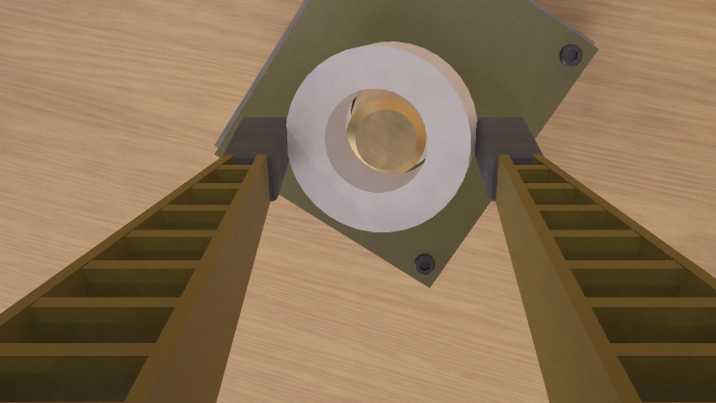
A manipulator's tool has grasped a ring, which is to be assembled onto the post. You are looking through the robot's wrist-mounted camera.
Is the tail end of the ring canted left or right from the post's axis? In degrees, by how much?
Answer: left, 12°
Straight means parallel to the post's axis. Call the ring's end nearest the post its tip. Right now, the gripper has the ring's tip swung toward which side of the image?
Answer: Right
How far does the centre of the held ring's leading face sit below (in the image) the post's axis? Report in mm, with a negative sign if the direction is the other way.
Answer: -4
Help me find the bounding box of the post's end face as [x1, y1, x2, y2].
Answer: [355, 109, 416, 169]
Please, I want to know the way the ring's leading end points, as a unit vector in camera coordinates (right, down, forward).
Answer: [0.21, -0.18, 0.96]
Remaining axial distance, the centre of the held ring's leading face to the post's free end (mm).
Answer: Can't tell exactly when looking along the axis: roughly 0 to 13 mm. A side view would settle it.
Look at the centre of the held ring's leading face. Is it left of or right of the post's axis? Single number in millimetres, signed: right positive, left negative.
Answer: 1
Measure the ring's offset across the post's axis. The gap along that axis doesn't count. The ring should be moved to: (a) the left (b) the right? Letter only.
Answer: a
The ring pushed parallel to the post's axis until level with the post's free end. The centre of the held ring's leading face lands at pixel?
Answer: (391, 118)
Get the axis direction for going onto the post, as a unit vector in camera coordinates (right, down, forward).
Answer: [0.00, -0.18, 0.98]
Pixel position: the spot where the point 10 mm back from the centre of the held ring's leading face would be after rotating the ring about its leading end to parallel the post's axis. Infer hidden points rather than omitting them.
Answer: (392, 137)
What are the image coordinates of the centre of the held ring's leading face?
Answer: (391, 127)
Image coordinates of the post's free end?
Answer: (386, 139)
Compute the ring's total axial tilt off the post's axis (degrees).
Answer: 12°
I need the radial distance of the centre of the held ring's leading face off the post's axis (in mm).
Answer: 4 mm
